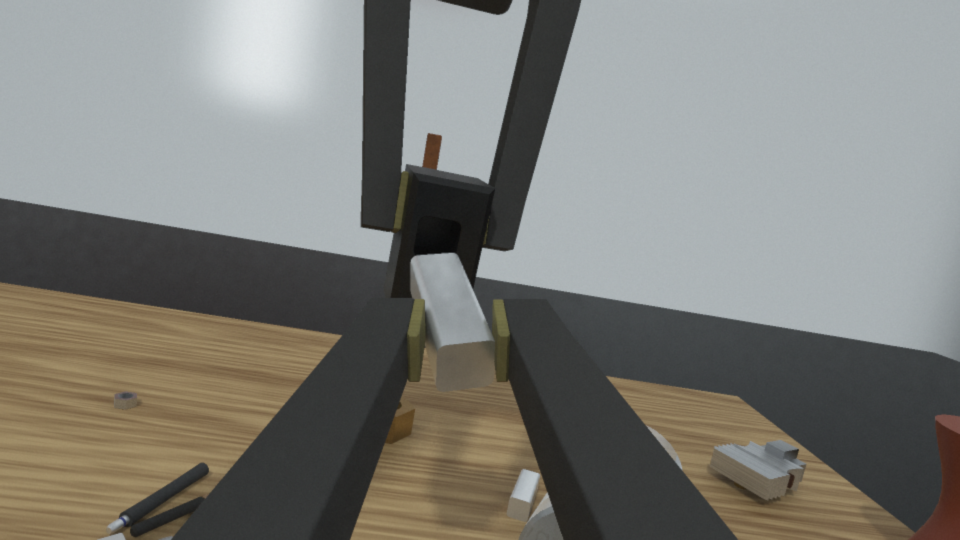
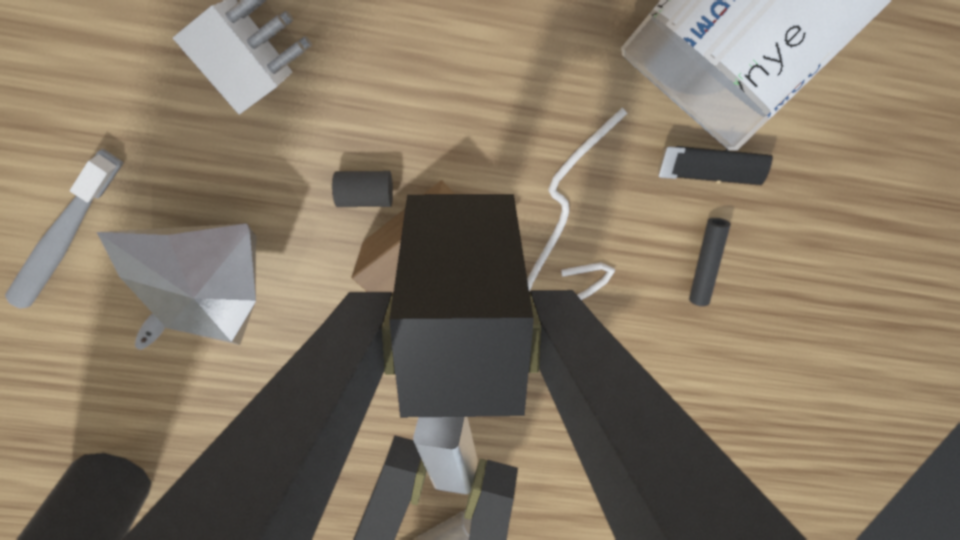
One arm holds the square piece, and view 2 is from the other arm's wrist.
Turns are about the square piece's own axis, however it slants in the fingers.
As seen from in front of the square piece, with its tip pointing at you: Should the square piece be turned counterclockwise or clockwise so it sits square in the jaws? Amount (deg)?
2 degrees clockwise
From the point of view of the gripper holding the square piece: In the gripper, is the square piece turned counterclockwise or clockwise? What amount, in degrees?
2 degrees clockwise
